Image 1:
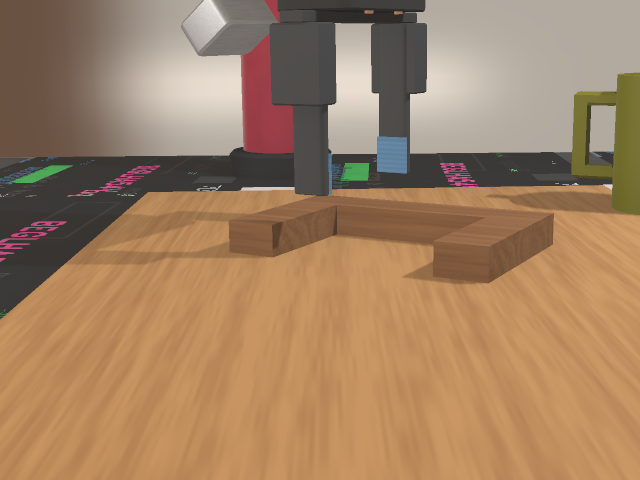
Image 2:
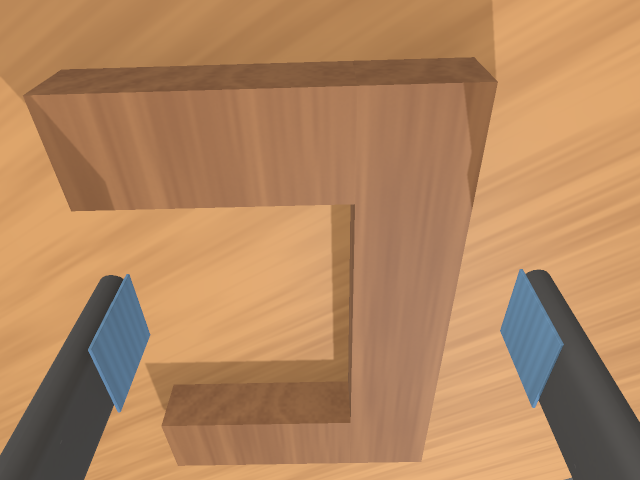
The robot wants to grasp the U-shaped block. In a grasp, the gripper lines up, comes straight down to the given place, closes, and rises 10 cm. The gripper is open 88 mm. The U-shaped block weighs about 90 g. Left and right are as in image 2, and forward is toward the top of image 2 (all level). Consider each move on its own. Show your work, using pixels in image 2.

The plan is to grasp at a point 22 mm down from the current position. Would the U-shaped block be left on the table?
Open fingertips: (165, 249) and (482, 245)
Their height above the table: 12 mm
Way in: clear.
The fingers overlap it by 6 mm from their tips.
Width at the pads: 31 mm
Once gripped, the pads press on it head-on.
Weight: about 90 g
Center of mass: (322, 314), 38 mm horizontally from the middle of where it's gripped
The pads can hold that.
Answer: No.

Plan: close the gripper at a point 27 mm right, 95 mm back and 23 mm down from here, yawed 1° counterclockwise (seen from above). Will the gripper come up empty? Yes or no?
Open fingertips: (281, 435) and (500, 430)
Their height above the table: 11 mm
Way in: a finger hits the U-shaped block at (281, 462).
Answer: Yes

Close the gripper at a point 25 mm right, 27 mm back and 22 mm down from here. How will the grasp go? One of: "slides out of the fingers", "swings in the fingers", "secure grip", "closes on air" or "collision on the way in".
Open fingertips: (261, 316) and (542, 314)
Their height above the table: 11 mm
Way in: clear.
The fingers overlap it by 7 mm from their tips.
Width at the pads: 28 mm
Once gripped, the pads press on it head-on.
Weight: about 90 g
Center of mass: (322, 314), 24 mm horizontally from the middle of where it's gripped
The pads can hold that.
Answer: secure grip
